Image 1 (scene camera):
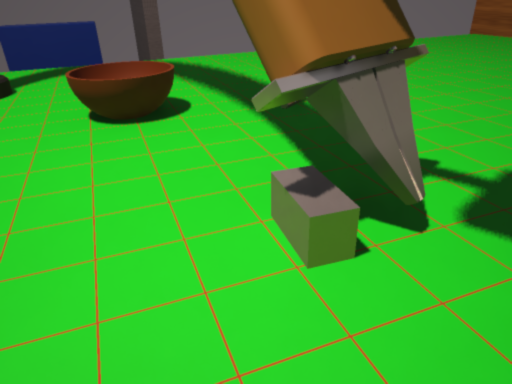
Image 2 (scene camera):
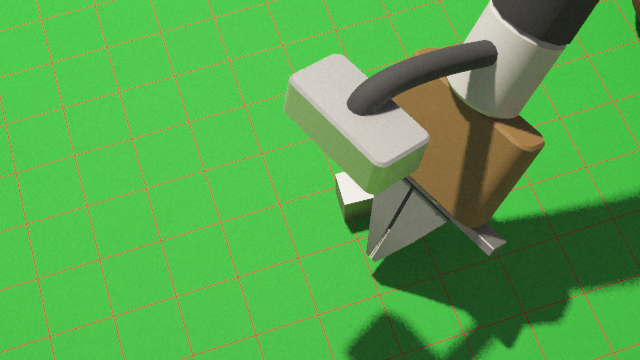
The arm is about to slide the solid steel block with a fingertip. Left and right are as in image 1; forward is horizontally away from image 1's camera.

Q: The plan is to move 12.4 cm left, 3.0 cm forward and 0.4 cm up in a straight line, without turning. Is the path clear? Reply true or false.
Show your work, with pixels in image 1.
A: Path of the gripper's tip: (416, 201) to (162, 172)
Height above the table: 1.7 cm to 2.1 cm
After 2.8 cm, a finger hits the solid steel block at (328, 180).
Answer: false
